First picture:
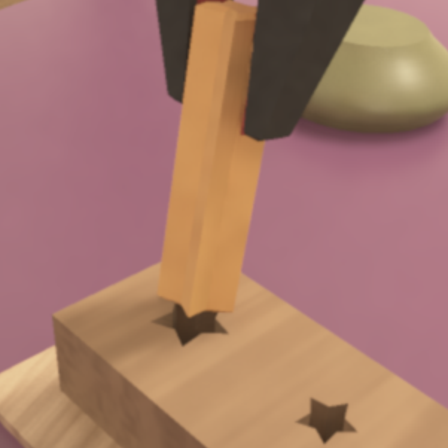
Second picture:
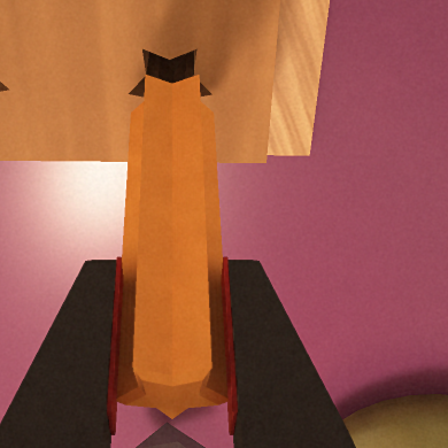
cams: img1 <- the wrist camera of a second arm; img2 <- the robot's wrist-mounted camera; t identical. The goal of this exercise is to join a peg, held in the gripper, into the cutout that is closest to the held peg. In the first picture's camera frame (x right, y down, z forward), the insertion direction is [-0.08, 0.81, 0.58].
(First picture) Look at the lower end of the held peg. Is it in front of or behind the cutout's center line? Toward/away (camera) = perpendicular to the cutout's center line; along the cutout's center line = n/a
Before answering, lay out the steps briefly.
The first picture: tip at (197, 301), cutout at (192, 319)
The second picture: tip at (172, 99), cutout at (170, 82)
Let g be the gap along the axis, d the offset away from the first picture's camera, and s the offset to the right in the first picture
s ≈ 0.9 mm
In the first picture it looks 3.6 mm out along the axis: 0.76 g + 0.65 d = 3.6
In the second picture it looks 0.7 mm across the axis (right is positive): 0.79 d - 0.61 s = 0.7
Solving: g = 3.4 mm, d = 1.6 mm
Answer: behind

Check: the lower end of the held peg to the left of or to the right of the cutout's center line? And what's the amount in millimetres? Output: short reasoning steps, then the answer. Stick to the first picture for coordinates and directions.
Tip at (197, 301), cutout at (192, 319)
Gap along the axis ≈ 3.5 mm
Pushed straight in, it lands at (196, 314)
Its miss has a component of 4.3 px to the right
Scale that way ≈ 4.98 px/mm
Offset = 4.3 / 4.98 = 0.9 mm
Answer: right, 0.9 mm

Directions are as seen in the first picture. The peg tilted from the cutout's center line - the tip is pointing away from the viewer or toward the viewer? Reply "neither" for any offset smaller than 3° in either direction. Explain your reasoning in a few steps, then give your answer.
If it were straight, the peg would be seen about 51° from end-on
It's seen about 60° from end-on
Its back end leans 60 - 51 = 9° away from the viewer, so its tip points toward the viewer
Answer: toward

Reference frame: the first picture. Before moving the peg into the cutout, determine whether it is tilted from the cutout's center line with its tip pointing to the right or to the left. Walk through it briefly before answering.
Tip at (197, 301)
50 mm back along its center line: (237, 53)
If it were straight, that would be at (203, 63)
The difference has a component of 34.9 px to the right
At about 5.97 px/mm, that's 34.9 / 5.97 = 5.8 mm
Its back end leans asin(5.8 / 50) = 7° that way, so its tip points to the left
Answer: left
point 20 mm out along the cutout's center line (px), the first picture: (194, 237)
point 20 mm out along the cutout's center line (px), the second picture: (165, 141)
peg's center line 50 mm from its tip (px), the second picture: (172, 343)
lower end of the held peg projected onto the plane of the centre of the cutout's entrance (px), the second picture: (172, 89)

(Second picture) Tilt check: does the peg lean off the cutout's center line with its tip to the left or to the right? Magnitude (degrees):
left, 3°

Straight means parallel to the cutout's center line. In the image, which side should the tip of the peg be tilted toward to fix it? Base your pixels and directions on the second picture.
Right
